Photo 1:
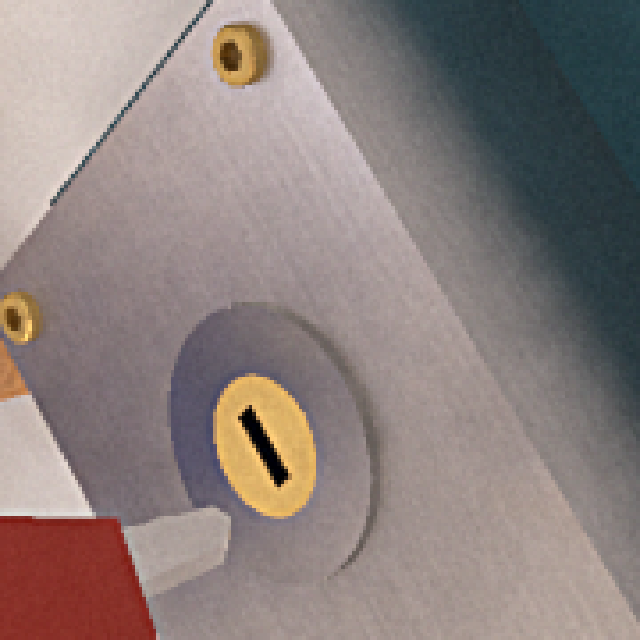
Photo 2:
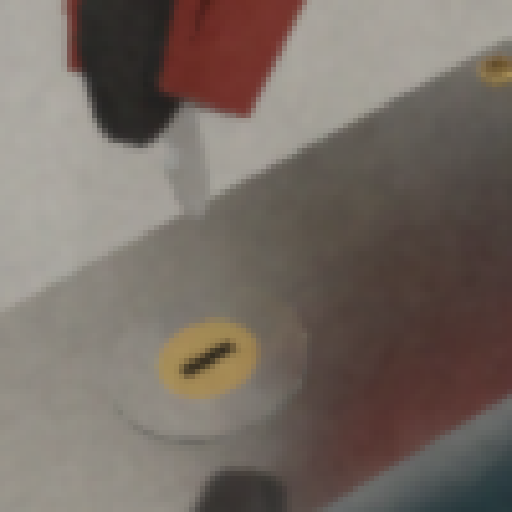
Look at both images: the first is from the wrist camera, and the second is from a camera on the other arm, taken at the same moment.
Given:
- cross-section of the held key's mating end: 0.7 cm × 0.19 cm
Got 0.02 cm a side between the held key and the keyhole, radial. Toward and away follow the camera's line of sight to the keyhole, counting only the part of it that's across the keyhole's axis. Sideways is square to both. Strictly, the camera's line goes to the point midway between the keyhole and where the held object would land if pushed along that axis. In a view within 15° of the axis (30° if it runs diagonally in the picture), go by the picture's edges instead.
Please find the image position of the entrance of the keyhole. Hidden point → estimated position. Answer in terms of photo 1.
[264, 446]

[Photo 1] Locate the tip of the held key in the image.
[221, 521]

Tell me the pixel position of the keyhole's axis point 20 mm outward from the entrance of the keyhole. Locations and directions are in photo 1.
[90, 506]

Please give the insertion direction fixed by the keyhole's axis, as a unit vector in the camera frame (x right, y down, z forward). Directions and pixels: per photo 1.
[0.80, -0.26, 0.55]

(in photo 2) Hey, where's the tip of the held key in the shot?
[196, 212]

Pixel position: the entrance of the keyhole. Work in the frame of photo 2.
[207, 359]

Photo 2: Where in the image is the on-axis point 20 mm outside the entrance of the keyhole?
[171, 253]

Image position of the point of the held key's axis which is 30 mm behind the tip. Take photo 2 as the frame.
[153, 29]

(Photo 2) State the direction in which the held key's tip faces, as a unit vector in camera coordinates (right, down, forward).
[0.02, 0.65, 0.76]

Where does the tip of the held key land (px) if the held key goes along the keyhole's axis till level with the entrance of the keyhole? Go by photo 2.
[223, 293]

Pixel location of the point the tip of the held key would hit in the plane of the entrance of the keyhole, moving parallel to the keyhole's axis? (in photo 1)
[355, 472]

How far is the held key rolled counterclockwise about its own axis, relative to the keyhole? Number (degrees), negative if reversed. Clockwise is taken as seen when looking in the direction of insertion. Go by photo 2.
37

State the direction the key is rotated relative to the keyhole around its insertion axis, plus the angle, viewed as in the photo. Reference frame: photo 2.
counterclockwise, 37°

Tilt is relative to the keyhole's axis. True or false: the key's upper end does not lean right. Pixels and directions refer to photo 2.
false

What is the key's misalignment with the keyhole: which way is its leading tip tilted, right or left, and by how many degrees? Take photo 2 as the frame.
Left, 4 degrees

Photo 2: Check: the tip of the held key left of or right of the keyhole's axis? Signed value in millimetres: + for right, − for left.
4.5

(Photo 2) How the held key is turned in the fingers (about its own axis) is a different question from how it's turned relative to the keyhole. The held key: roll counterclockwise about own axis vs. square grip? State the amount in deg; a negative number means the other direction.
0

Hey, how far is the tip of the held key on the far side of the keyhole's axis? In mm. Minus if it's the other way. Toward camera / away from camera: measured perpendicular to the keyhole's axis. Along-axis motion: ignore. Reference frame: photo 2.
10.1

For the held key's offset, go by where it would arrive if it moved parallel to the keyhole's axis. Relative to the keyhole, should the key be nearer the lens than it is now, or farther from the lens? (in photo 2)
Nearer
